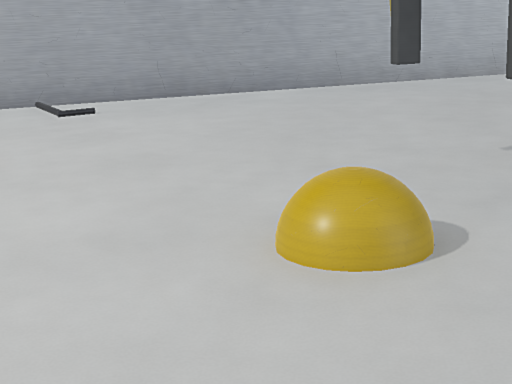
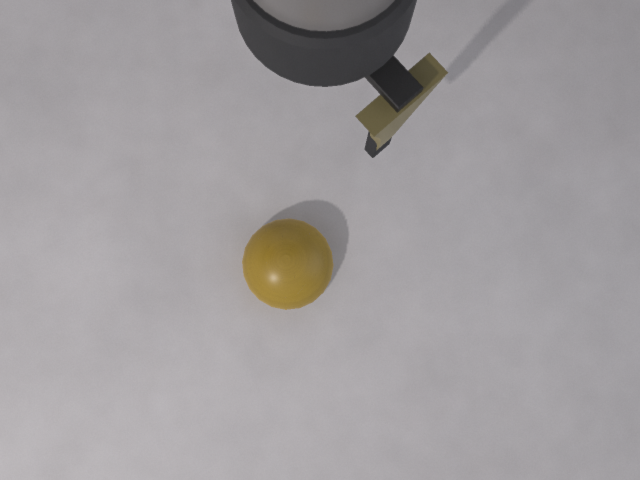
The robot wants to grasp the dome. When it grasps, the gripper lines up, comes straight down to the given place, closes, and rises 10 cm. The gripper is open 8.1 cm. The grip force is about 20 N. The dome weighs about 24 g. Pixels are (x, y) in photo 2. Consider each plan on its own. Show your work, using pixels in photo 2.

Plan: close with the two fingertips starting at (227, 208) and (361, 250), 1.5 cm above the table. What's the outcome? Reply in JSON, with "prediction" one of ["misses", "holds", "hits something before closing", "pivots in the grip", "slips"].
Way in: clear.
The fingers overlap it by 0.9 cm from their tips.
They meet a corner or a slope.
That's too steep for friction to hold.
Answer: {"prediction": "slips"}

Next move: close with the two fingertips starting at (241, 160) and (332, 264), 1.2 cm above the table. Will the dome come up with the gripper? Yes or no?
Way in: a finger hits the dome at (325, 271).
Answer: No
